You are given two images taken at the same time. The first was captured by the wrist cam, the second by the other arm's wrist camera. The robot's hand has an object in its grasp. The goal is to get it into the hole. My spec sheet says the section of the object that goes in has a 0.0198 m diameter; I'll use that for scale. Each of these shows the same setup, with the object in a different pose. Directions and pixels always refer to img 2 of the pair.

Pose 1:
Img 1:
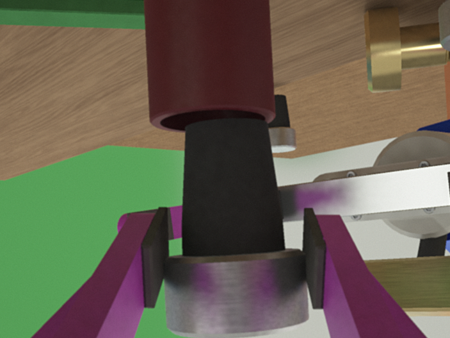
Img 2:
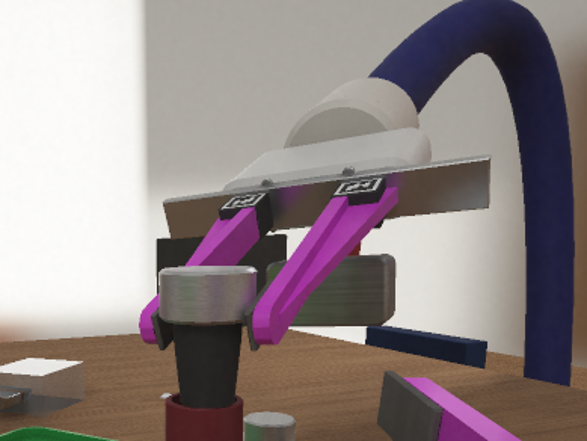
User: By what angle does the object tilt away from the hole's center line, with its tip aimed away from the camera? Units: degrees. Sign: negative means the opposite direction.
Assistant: +2

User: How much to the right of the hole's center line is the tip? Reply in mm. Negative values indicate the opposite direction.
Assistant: +1

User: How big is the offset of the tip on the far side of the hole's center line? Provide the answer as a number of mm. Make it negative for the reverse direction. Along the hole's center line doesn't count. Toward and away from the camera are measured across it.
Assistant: -4

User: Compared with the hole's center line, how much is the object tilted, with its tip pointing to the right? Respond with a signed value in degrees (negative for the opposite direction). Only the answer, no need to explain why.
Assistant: 0
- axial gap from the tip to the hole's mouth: 0 mm

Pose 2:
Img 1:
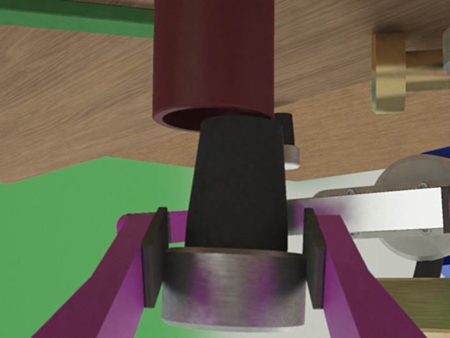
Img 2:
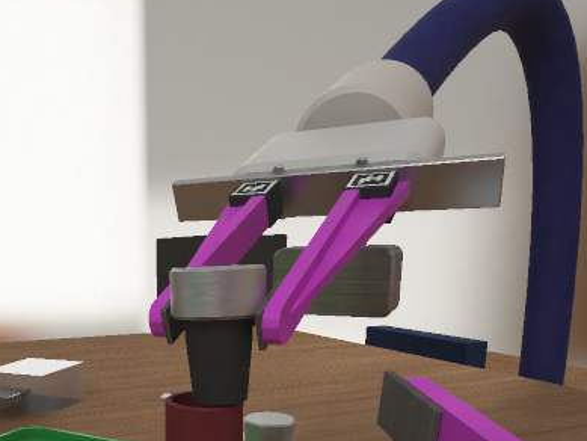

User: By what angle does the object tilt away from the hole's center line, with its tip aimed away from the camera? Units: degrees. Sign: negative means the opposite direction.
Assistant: -1

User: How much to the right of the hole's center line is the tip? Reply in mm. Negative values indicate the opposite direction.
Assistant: +5

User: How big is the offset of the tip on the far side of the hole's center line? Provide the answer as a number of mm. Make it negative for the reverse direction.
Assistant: -3

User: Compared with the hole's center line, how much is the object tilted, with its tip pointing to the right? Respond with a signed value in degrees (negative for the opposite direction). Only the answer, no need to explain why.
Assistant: +2
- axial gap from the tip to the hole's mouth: 1 mm

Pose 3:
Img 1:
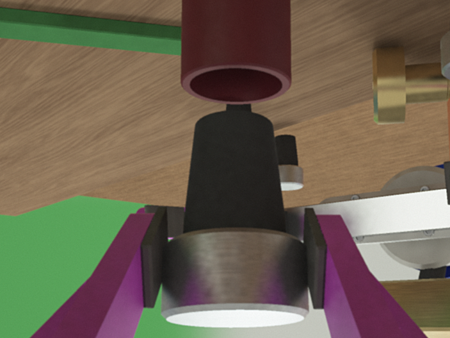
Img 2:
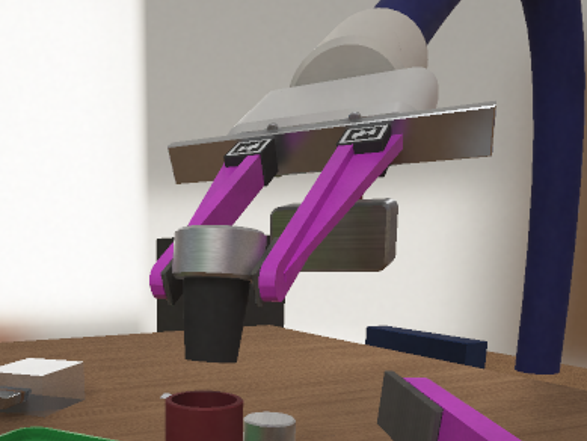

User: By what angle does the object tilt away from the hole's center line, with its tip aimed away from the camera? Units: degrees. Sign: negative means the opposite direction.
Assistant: -7

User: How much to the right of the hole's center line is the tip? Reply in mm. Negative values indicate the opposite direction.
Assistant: +2

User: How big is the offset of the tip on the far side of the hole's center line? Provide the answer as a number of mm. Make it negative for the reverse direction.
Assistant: +5

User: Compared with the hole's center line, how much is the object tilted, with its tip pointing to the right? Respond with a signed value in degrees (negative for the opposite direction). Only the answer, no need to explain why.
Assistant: -4
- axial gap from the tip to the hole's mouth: 11 mm

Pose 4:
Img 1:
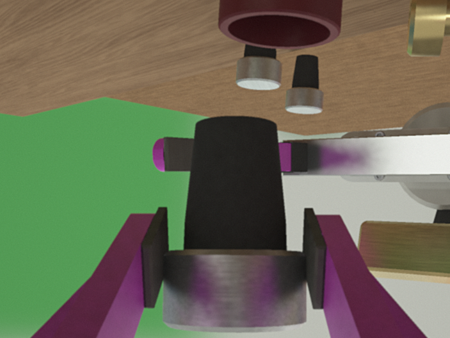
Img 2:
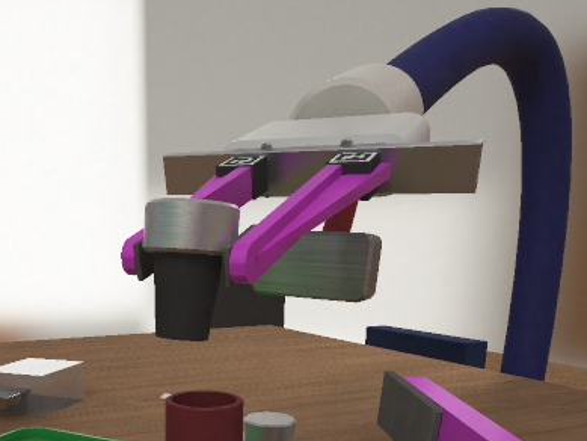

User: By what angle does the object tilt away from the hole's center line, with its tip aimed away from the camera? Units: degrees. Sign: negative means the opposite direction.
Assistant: -3

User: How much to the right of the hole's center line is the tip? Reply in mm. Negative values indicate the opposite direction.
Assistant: -7

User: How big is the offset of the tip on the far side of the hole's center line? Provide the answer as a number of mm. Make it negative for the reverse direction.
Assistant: +2

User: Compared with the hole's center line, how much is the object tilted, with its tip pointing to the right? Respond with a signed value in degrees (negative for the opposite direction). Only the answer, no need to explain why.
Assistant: -5
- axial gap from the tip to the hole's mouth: 19 mm

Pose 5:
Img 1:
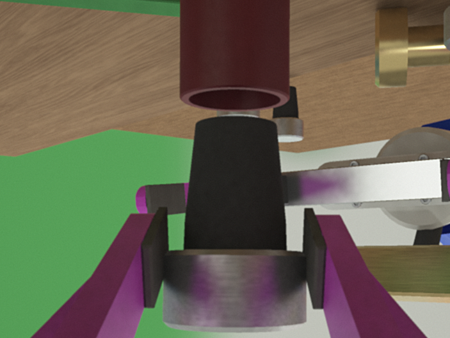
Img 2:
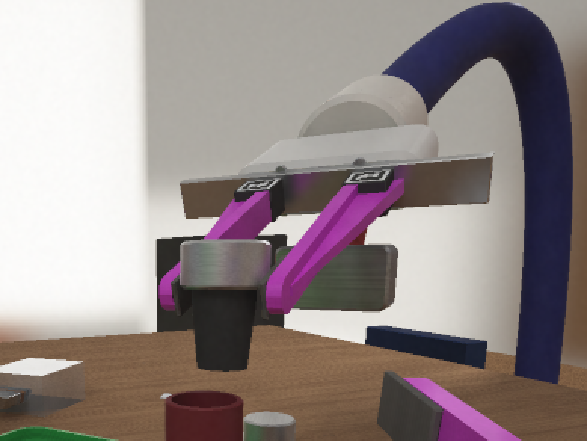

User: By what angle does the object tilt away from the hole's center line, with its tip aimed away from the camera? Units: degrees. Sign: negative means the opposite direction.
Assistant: -3

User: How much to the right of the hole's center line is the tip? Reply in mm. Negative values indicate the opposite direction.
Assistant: +6

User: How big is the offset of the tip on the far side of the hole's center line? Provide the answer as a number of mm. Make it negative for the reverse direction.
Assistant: +11

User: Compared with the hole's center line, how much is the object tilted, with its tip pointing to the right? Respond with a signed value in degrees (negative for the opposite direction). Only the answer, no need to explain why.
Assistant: -1
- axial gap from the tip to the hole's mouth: 8 mm

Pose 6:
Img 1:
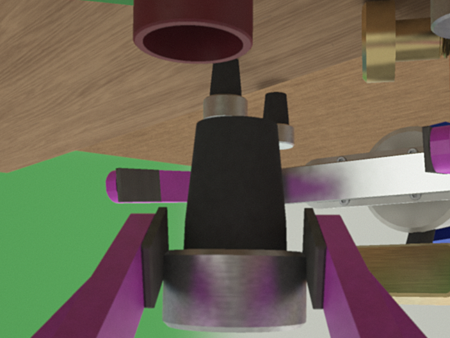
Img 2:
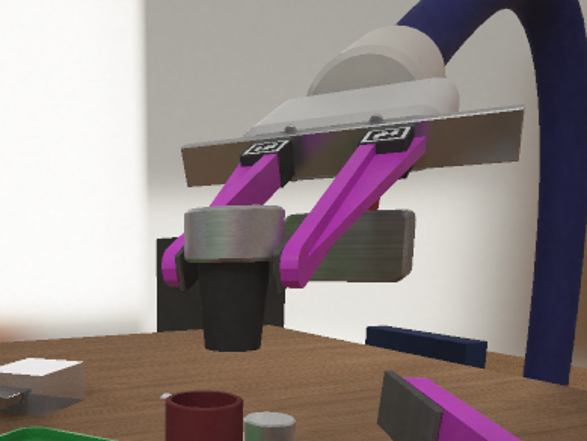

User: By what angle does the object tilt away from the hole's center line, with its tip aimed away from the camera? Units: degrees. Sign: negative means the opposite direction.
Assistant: 0

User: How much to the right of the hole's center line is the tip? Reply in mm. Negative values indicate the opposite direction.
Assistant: +8

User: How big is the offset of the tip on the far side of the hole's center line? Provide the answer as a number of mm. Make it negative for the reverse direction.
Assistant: -3

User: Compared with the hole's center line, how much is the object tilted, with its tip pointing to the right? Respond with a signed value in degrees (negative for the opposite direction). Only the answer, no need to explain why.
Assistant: 0
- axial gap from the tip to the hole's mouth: 16 mm
